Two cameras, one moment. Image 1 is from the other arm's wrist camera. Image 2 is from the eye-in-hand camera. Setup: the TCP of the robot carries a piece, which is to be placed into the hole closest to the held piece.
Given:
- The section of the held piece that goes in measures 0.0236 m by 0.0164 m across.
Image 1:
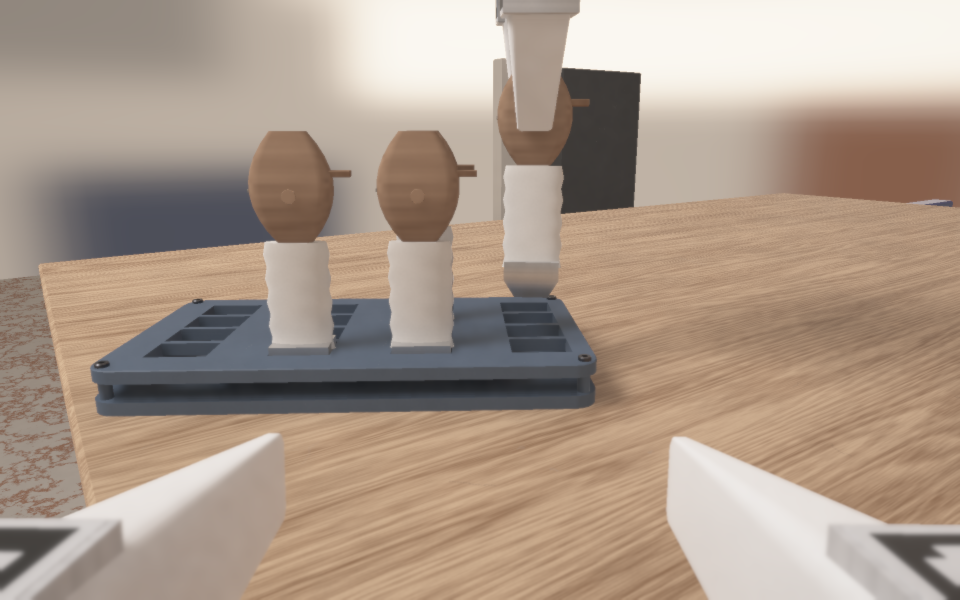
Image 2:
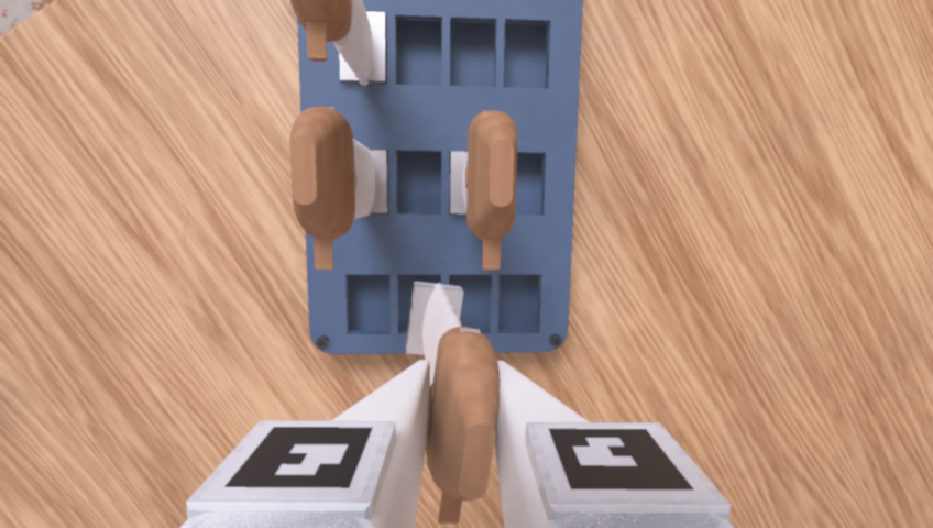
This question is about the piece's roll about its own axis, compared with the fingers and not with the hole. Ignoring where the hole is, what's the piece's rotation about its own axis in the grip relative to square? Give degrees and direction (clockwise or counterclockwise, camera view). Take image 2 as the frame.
8° clockwise
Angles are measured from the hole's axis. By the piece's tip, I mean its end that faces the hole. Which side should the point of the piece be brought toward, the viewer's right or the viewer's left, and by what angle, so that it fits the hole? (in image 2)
The viewer's right, 5°
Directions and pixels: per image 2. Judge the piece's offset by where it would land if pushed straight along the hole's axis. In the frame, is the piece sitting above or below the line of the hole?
Above
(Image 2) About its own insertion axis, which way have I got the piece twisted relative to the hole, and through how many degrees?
Clockwise, through 8 degrees.
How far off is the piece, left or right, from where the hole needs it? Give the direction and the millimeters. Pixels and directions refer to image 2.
5.0 mm right
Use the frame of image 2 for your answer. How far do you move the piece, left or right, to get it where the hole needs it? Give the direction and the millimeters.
5.0 mm left
